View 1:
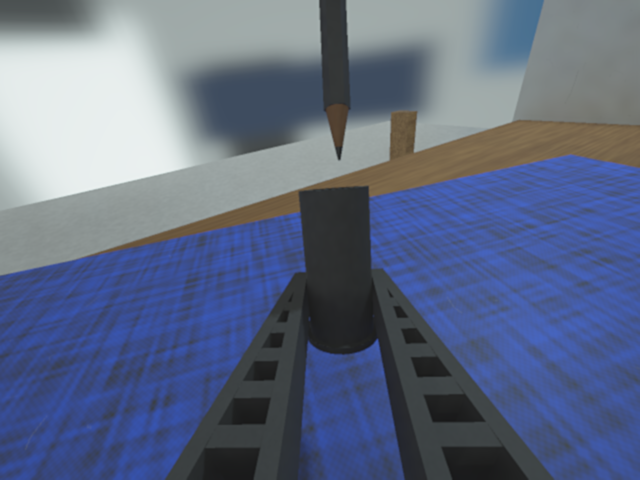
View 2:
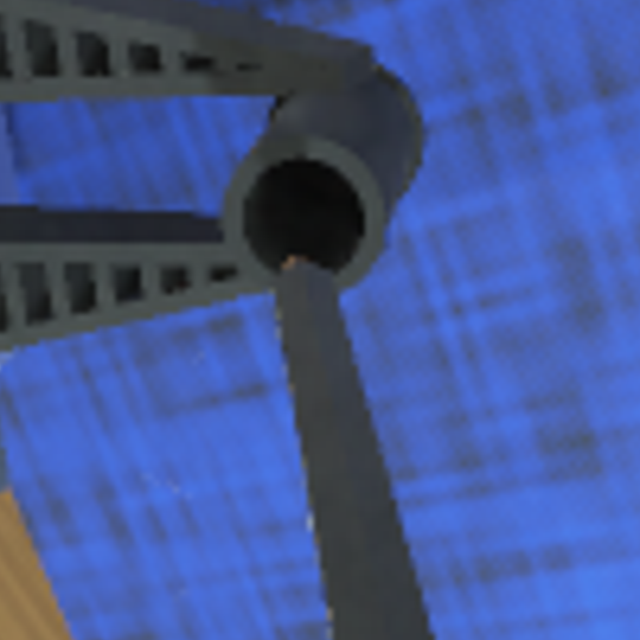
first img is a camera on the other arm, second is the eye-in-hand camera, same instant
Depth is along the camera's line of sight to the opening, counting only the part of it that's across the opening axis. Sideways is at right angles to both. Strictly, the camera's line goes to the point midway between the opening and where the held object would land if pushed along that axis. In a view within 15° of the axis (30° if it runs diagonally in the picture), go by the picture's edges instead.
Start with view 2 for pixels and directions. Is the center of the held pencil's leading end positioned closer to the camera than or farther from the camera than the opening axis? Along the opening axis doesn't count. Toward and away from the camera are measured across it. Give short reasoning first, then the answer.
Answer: View 2: leading end at [295, 256], opening at [303, 220]
View 1: leading end at [339, 160], opening at [333, 188]
Let g be the gap along the axis, d the offset away from view 2's camera, and s the offset to the right in view 2
s ≈ 1.0 mm
In view 2 it looks 4.0 mm out along the axis: 0.29 g + 0.96 d - 0.01 s = 4.0
In view 1 it looks 7.6 mm out along the axis: 1.0 g - 0.01 d + 0.02 s = 7.6
Solving: g = 7.6 mm, d = 1.9 mm
Final answer: Farther
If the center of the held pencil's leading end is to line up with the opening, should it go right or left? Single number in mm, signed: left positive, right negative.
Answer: 1.0
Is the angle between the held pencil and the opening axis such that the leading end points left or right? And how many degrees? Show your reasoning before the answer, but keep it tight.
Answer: Leading end at [295, 256]
50 mm back along its center line: [329, 409]
If it were straight, that would be at [219, 407]
The difference has a component of 98.1 px right
At about 10.95 px/mm, that's 98.1 / 10.95 = 9.0 mm
Its tail end leans asin(9.0 / 50) = 10° that way, so its leading end points left
Final answer: Left, 10 degrees
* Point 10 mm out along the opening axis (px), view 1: [331, 152]
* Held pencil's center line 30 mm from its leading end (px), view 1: [334, 52]
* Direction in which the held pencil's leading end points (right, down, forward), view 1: [0.04, 1.00, 0.02]
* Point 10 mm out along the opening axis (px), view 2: [291, 243]
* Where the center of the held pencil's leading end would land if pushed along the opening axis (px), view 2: [303, 238]
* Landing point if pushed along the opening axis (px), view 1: [340, 187]
